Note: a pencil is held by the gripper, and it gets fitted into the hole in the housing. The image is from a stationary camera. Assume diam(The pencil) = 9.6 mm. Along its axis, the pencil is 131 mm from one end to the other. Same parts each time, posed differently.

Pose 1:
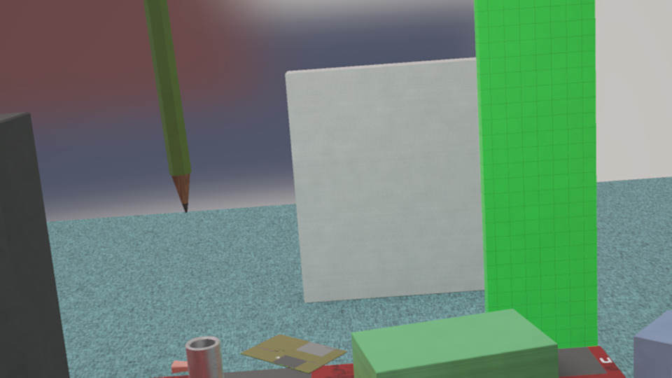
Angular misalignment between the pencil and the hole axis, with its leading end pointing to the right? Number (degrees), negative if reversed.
2
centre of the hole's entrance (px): (202, 342)
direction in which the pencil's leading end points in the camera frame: [0.10, 0.97, 0.23]

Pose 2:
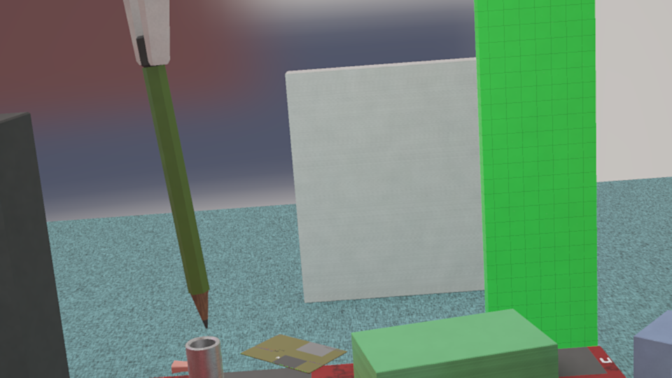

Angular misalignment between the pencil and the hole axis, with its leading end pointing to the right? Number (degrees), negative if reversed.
5
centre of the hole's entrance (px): (202, 342)
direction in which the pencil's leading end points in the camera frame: [0.16, 0.97, 0.21]
